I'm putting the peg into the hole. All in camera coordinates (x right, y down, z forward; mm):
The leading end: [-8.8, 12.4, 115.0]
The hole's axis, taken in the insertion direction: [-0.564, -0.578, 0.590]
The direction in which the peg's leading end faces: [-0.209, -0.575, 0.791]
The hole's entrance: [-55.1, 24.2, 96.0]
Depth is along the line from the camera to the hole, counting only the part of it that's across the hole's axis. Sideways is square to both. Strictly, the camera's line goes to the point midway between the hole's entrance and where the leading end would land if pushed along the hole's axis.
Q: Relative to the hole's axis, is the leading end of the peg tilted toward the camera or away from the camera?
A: away

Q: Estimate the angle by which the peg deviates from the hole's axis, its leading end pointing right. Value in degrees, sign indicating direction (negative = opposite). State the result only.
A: 21

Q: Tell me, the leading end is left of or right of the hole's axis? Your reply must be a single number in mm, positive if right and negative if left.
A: 49.8

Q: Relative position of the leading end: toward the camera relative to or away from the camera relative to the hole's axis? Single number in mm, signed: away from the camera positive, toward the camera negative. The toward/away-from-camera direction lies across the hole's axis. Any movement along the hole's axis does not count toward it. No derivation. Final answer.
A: 10.0
